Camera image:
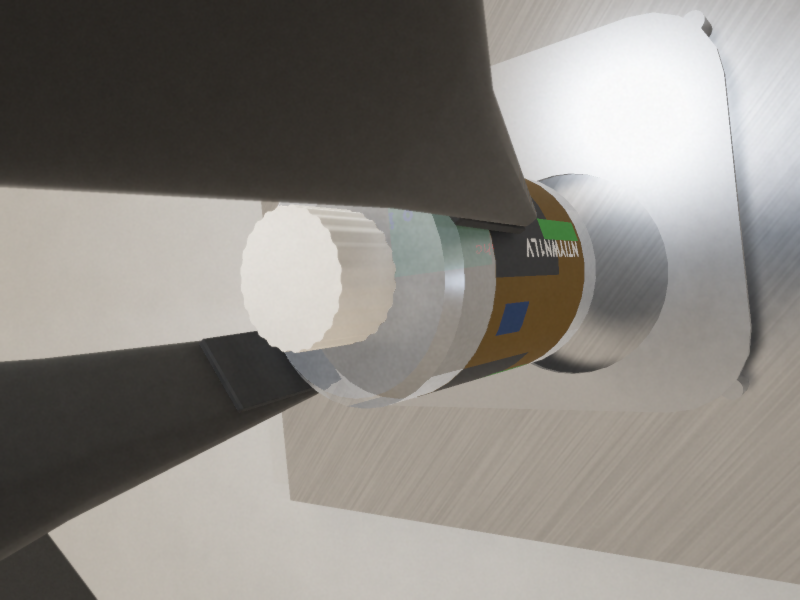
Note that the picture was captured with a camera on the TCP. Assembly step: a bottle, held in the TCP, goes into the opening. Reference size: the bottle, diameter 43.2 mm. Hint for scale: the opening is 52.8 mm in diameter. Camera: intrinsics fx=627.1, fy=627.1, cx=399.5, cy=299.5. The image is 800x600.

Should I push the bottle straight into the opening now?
Yes. It's lined up and straight, so push it straight in.
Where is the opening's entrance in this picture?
(563, 274)
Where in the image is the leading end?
(507, 271)
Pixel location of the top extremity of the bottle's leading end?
(503, 187)
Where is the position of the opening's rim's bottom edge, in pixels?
(567, 373)
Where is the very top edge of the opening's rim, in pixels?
(559, 174)
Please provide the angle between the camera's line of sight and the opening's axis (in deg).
23°
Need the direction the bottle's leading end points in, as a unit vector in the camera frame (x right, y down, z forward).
[0.61, -0.05, 0.79]
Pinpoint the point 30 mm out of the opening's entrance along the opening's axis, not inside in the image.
(510, 277)
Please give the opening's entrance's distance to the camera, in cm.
17.2 cm
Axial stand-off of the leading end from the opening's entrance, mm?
27.4 mm
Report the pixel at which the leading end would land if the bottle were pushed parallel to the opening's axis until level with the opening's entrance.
(556, 269)
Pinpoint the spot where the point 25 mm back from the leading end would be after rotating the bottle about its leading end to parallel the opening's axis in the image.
(448, 274)
